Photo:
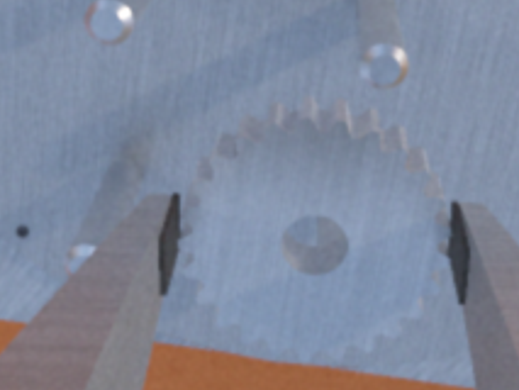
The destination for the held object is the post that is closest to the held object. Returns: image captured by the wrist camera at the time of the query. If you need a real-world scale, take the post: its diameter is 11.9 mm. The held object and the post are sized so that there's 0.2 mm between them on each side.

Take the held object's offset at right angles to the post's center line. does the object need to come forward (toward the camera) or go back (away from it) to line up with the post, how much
forward, 7 mm

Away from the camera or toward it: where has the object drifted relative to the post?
Away from it

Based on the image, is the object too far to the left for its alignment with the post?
Yes

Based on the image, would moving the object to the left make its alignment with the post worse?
Yes

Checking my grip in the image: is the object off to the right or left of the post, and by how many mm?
Left, 17 mm
